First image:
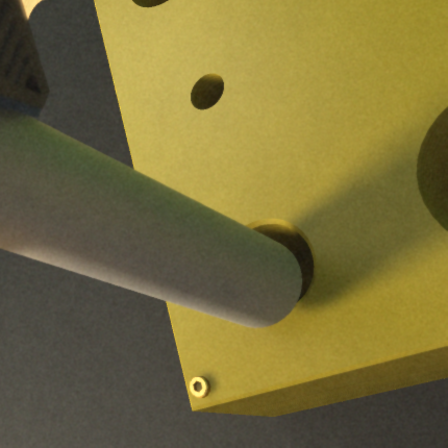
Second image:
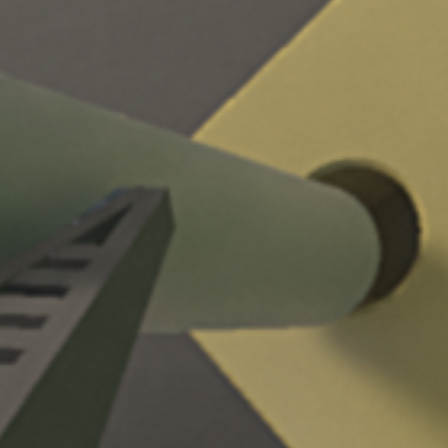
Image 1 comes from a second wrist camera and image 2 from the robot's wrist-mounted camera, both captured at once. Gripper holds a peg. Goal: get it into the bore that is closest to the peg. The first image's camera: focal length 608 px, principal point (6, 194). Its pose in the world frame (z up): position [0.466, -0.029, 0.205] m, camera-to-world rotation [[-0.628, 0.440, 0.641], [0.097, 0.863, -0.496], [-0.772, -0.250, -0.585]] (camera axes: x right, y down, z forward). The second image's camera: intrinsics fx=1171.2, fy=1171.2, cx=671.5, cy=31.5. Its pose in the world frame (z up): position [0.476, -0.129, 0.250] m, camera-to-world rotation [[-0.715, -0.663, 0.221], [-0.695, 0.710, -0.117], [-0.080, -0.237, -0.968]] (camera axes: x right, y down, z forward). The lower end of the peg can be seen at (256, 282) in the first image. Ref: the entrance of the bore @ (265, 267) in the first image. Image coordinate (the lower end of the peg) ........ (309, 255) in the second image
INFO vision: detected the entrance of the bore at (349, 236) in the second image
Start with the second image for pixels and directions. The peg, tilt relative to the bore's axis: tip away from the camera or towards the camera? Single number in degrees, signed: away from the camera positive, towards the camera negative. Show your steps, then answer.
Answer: Tip at (309, 255)
50 mm back along its center line: (179, 235)
If it were straight, that would be at (160, 235)
The difference has a component of 18.0 px towards the camera
At about 7.4 px/mm, that's 18.0 / 7.4 = 2.4 mm
Its rear end leans asin(2.4 / 50) = 3° that way, so its tip points away from the camera
So: 3

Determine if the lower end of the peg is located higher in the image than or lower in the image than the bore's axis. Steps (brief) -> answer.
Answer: Tip at (309, 255), bore at (349, 236)
Gap along the axis ≈ 7.2 mm
Pushed straight in, it lands at (324, 257)
Its miss has a component of 25.6 px down in the image
Scale that way ≈ 5.85 px/mm
Offset = 25.6 / 5.85 = 4.4 mm
So: Lower

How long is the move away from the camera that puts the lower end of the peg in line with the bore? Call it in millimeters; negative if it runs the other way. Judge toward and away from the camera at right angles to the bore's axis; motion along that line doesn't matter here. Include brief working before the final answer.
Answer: The second image: tip at (309, 255), bore at (349, 236)
The first image: tip at (256, 282), bore at (265, 267)
Let g be the gap along the axis, d the offset away from the second image's camera, and s the offset downward in the second image
s ≈ 4.4 mm
In the second image it looks 5.7 mm out along the axis: 0.34 g + 0.94 d - 0.03 s = 5.7
In the first image it looks 0.8 mm out along the axis: 0.51 g + 0.23 d - 0.83 s = 0.8
Solving: g = 7.1 mm, d = 3.6 mm
So: -3.6
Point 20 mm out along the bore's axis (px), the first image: (225, 253)
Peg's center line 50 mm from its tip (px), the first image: (139, 234)
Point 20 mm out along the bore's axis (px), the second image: (306, 227)
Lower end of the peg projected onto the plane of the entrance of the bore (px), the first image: (270, 286)
